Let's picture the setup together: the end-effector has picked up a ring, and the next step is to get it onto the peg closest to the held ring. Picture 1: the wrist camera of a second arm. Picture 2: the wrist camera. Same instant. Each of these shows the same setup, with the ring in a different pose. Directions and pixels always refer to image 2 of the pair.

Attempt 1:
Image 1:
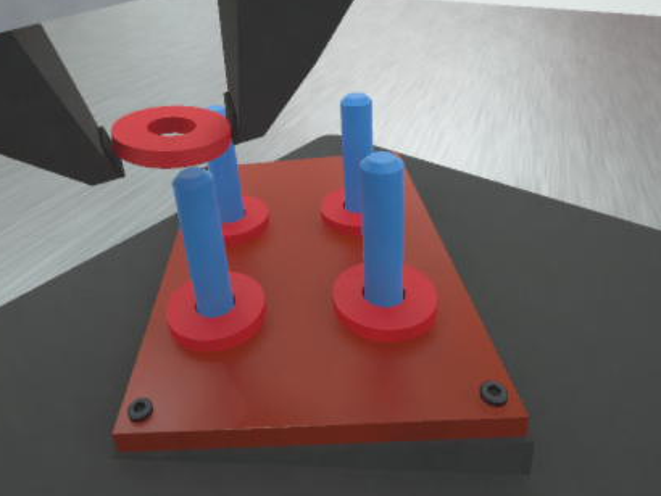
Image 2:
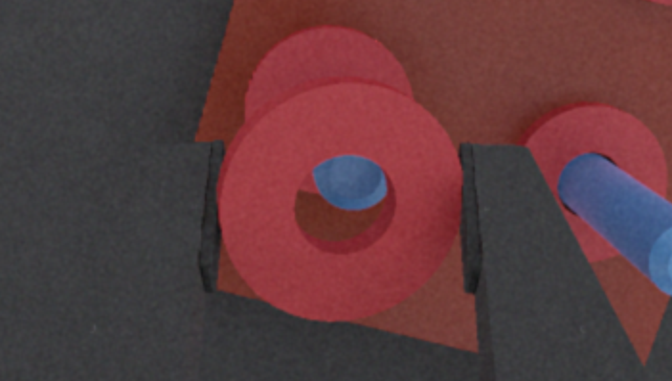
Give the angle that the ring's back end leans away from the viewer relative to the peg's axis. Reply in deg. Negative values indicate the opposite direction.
5

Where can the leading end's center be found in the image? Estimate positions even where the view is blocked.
(337, 193)

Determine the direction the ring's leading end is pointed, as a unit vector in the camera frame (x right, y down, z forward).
[-0.25, -0.23, 0.94]

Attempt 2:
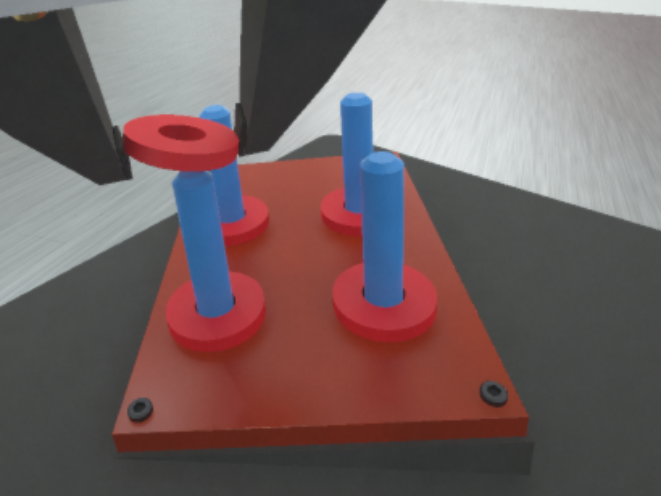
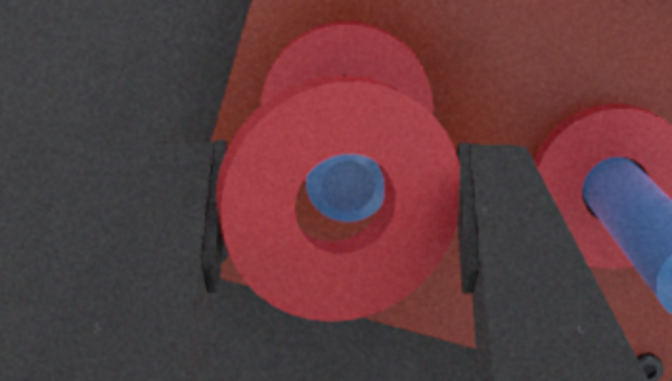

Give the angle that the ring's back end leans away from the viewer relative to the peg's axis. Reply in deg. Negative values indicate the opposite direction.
-1

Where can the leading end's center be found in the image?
(336, 193)

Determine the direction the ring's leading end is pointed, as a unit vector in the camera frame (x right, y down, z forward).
[-0.30, -0.22, 0.93]

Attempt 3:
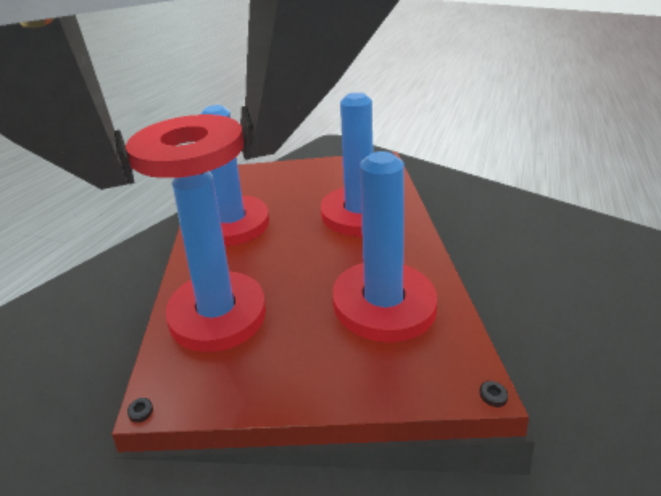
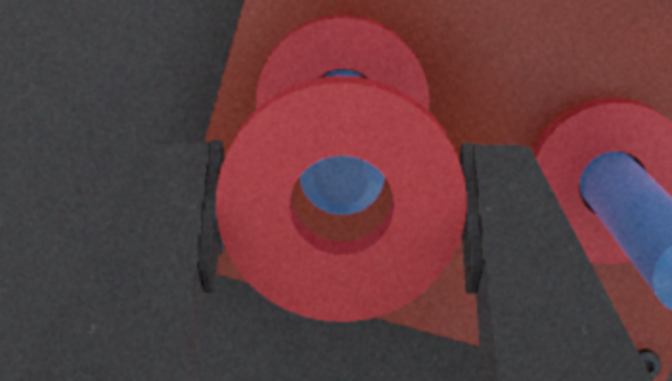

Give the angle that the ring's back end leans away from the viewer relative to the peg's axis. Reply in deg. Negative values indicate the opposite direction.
0

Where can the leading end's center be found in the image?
(342, 193)

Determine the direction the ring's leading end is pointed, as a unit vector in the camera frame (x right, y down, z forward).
[-0.04, -0.23, 0.97]
